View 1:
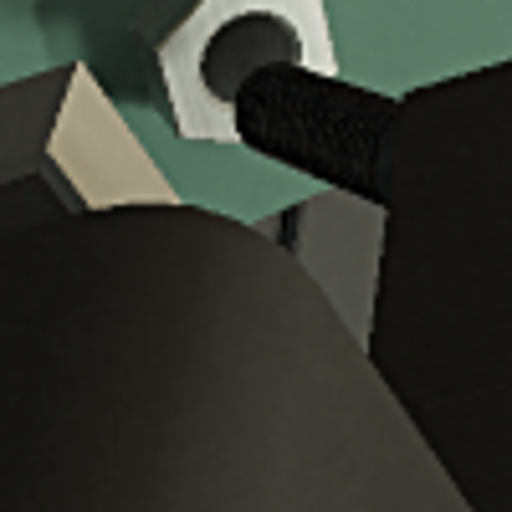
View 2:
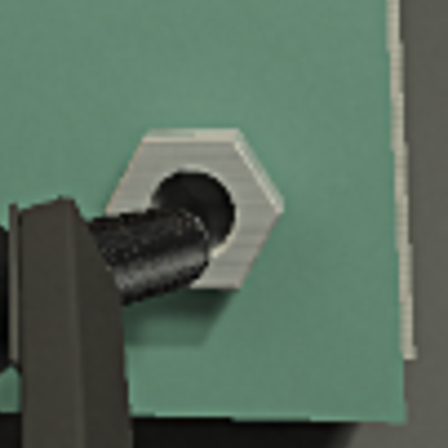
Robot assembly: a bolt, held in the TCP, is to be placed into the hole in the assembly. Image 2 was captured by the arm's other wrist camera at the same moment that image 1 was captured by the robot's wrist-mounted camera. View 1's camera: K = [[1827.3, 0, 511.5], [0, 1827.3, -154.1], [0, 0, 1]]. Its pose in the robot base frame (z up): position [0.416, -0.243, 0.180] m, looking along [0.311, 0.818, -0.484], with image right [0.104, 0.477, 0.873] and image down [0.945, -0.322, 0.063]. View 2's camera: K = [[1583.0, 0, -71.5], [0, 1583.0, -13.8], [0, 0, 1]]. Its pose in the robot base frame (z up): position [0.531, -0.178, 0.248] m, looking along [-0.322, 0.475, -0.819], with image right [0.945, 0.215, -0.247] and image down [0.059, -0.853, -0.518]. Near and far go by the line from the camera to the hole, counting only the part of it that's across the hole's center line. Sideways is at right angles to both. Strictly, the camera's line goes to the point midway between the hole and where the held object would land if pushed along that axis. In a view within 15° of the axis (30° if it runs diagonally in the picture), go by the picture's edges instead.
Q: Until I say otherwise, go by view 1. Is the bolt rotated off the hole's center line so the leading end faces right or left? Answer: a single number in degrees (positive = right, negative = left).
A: -11
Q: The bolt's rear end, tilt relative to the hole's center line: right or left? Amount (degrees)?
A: 11° right
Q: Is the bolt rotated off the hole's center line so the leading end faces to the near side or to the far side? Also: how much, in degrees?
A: 10° to the far side
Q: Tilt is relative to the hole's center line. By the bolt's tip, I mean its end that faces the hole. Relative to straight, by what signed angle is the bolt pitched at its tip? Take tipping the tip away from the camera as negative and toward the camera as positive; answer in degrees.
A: -10°
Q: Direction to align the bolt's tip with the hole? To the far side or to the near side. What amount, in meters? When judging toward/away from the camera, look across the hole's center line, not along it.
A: 0.0017 m to the far side
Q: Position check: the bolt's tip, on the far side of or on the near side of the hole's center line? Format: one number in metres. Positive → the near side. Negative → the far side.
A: 0.0017
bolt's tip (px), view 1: (273, 107)
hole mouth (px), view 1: (249, 62)
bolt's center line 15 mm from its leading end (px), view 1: (336, 132)
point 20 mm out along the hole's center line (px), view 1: (321, 137)
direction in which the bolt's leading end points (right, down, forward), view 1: [-0.52, -0.04, 0.85]
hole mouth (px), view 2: (191, 213)
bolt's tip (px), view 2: (173, 247)
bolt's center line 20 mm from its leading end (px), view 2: (110, 261)
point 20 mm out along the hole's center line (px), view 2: (173, 241)
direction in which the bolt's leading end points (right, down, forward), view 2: [0.48, 0.06, 0.88]
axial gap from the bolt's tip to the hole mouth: 0.0125 m
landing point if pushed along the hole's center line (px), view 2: (184, 229)
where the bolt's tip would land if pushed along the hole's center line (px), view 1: (231, 61)
